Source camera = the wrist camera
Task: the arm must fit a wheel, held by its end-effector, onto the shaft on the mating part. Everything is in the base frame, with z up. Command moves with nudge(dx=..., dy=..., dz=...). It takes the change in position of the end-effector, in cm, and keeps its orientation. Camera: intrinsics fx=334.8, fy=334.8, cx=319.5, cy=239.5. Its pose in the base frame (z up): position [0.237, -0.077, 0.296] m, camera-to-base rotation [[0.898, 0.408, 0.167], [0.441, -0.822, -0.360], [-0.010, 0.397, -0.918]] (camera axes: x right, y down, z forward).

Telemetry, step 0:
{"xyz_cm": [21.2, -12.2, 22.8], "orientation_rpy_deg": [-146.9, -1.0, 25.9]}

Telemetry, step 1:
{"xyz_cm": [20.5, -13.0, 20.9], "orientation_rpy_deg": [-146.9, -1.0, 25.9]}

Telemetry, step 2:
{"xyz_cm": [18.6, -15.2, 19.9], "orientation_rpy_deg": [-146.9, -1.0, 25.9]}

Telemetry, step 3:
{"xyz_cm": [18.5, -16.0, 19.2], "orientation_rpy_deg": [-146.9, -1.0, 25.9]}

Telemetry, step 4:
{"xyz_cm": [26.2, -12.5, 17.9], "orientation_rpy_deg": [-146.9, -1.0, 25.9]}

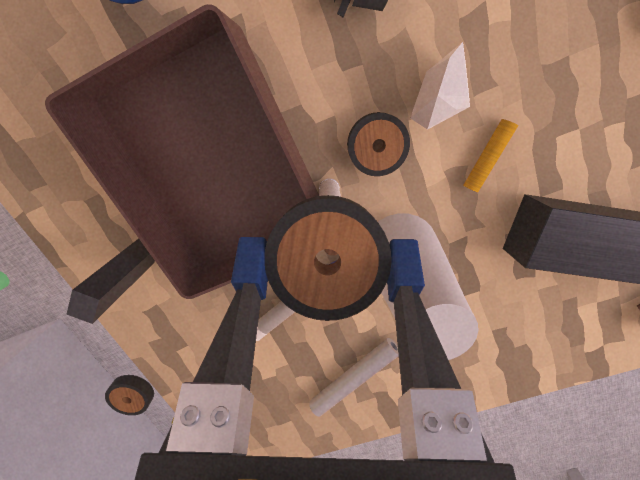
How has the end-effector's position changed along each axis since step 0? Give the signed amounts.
[5.0, -0.3, -4.9]
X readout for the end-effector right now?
26.2 cm
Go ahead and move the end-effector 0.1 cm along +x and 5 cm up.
nudge(dx=0.1, dy=0.0, dz=5.0)
